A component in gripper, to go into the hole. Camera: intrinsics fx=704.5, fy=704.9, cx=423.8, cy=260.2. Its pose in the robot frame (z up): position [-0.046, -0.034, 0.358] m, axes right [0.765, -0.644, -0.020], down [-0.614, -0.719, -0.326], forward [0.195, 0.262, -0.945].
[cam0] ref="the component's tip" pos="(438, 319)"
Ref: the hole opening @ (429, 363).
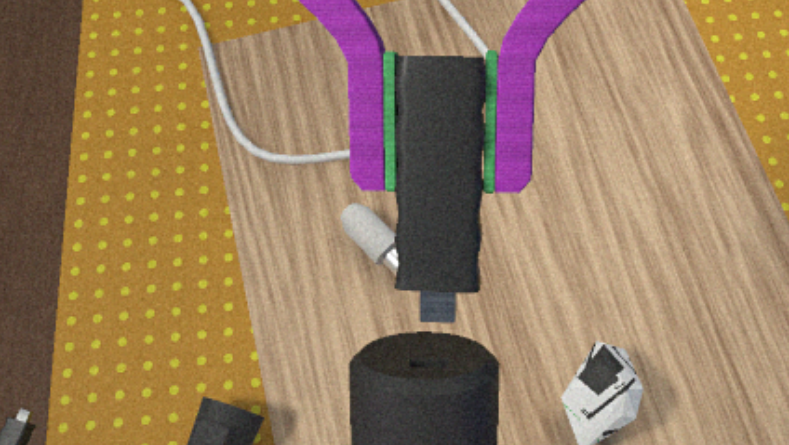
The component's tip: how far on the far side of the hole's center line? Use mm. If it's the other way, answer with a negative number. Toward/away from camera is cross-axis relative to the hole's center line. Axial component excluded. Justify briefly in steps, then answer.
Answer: Tip at (438, 319), hole at (429, 363)
Gap along the axis ≈ 10.1 mm
Pushed straight in, it lands at (437, 381)
Its miss has a component of 18.0 px to the near side
Scale that way ≈ 2.42 px/mm
Offset = 18.0 / 2.42 = 7.4 mm
So: -7.4
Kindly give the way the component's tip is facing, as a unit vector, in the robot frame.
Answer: [-0.56, -0.63, -0.54]
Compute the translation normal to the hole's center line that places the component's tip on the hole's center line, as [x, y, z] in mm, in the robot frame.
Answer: [1.5, 4.0, -6.2]
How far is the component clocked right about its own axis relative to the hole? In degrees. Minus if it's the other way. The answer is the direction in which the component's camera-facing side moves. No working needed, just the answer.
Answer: -7
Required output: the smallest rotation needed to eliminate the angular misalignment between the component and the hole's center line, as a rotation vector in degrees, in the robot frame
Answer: [0, 0, 1]
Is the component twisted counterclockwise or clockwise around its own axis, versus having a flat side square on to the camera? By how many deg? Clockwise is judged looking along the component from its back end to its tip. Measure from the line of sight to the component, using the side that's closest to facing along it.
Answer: clockwise, 5°
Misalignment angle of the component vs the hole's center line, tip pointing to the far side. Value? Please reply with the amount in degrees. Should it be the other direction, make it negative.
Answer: 0
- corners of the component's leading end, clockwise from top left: (421, 315), (456, 317), (454, 323), (419, 321)
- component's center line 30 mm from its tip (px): (441, 119)
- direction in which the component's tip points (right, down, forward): [-0.01, 0.97, 0.23]
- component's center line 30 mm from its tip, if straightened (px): (439, 119)
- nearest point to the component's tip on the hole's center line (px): (429, 304)
